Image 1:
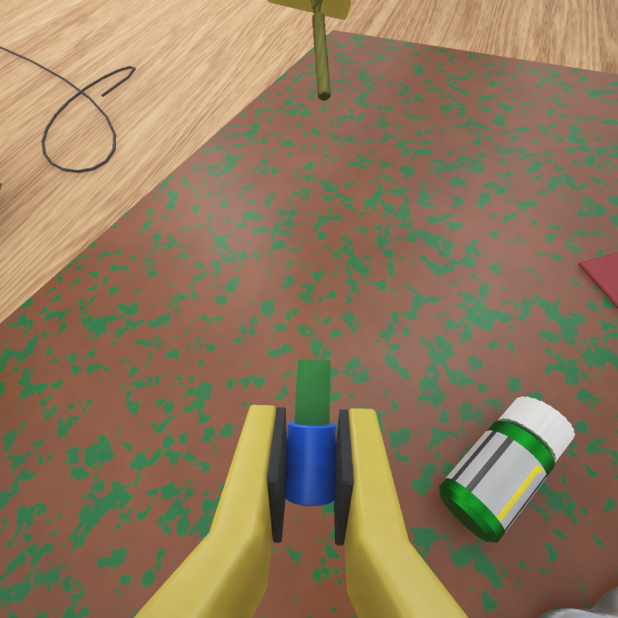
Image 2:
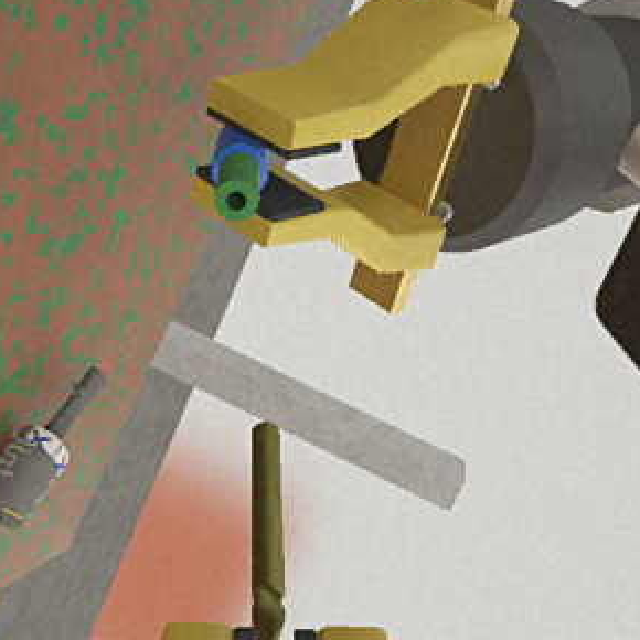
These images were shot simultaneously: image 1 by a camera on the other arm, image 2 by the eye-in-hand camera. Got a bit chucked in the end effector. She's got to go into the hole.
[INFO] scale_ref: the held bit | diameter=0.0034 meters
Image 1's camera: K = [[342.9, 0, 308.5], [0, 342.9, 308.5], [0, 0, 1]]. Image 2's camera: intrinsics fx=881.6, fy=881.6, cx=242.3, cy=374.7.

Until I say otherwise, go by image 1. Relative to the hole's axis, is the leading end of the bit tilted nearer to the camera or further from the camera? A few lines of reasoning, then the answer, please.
Leading end at (324, 96)
20 mm back along its center line: (319, 28)
If it were straight, that would be at (326, 32)
The difference has a component of 4.0 px nearer to the camera
At about 3.74 px/mm, that's 4.0 / 3.74 = 1.1 mm
Its back end leans asin(1.1 / 20) = 3° that way, so its leading end points further from the camera
So: further

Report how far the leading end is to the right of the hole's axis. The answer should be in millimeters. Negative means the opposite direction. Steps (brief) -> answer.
Leading end at (324, 96), hole at (313, 360)
Gap along the axis ≈ 66.4 mm
Pushed straight in, it lands at (316, 358)
Its miss has a component of 3.0 px to the right
Scale that way ≈ 4.42 px/mm
Offset = 3.0 / 4.42 = 0.7 mm
So: +0.7

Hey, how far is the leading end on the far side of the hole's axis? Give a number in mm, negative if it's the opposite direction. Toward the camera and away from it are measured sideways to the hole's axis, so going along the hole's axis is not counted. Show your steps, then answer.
Image 1: leading end at (324, 96), hole at (313, 360)
Image 2: leading end at (265, 429), hole at (236, 201)
Let g be the gap along the axis, d the offset away from image 1's camera, and s the offset to the right in image 1
s ≈ 0.7 mm
In image 1 it looks 66.7 mm out along the axis: 1.0 g - 0.05 d = 66.7
In image 2 it looks 6.6 mm across the axis (right is positive): -1.0 d + 0.09 s = 6.6
Solving: g = 66.4 mm, d = -6.5 mm
So: -6.5

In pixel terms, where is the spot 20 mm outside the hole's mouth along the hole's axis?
(316, 278)

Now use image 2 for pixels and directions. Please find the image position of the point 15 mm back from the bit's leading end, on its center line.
(267, 528)

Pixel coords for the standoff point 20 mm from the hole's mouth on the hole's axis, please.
(230, 250)

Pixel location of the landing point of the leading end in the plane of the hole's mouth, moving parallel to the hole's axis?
(272, 205)

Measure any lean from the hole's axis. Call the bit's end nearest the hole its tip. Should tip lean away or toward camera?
away

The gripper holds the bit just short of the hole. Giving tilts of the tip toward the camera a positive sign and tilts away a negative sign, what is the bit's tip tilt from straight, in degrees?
+6°
